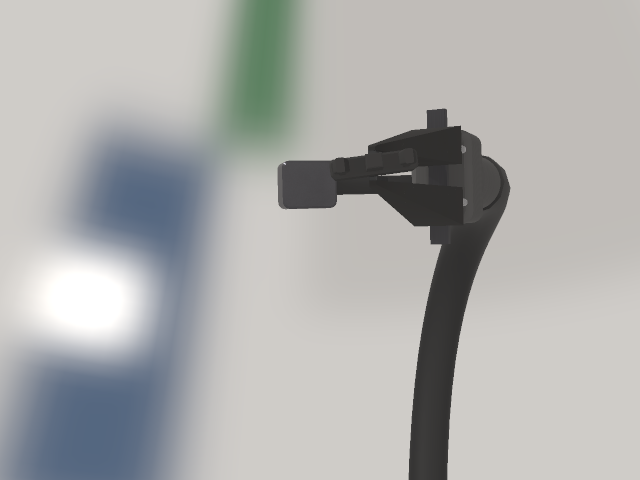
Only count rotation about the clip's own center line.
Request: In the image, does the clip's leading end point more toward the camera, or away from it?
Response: Toward

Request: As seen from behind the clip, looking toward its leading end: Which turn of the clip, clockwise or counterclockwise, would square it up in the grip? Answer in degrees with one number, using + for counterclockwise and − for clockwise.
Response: 5.6

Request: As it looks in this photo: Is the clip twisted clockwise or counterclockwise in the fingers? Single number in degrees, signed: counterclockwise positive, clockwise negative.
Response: 5.6

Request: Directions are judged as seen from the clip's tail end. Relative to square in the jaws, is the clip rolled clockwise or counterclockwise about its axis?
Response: Clockwise
